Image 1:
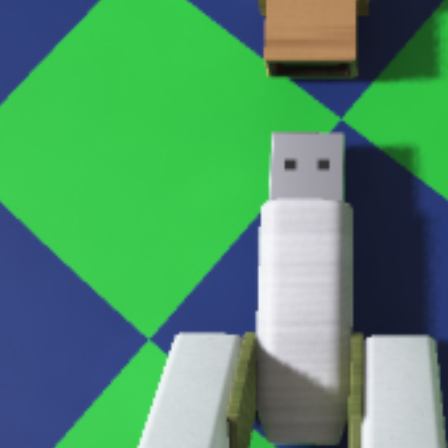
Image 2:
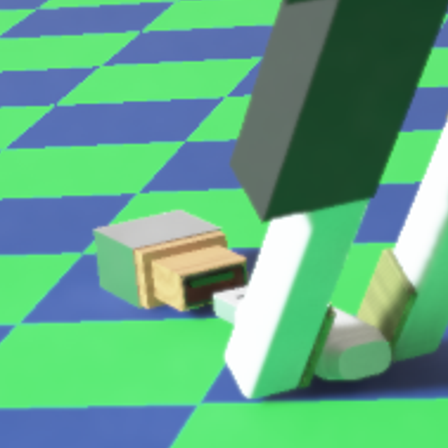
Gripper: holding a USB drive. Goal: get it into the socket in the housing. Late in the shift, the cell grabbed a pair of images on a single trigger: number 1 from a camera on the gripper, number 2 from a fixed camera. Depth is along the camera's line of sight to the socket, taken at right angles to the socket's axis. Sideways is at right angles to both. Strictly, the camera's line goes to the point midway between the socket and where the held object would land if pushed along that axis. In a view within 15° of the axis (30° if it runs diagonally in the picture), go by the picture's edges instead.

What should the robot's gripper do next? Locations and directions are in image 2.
It's lined up and straight, so push it straight in.
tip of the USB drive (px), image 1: [308, 136]
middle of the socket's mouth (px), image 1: [310, 69]
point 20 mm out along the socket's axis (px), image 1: [308, 182]
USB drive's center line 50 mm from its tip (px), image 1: [303, 442]
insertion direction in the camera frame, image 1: [0.00, -0.92, 0.40]
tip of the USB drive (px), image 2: [240, 298]
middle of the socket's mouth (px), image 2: [214, 285]
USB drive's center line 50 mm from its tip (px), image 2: [364, 359]
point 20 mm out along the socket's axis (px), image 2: [259, 307]
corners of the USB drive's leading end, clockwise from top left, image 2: [212, 294], [266, 281], [268, 302], [215, 315]
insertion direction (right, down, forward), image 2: [-0.45, -0.19, 0.88]
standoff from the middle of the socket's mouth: 0.012 m
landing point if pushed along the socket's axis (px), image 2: [214, 285]
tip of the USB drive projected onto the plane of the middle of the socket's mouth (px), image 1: [310, 69]
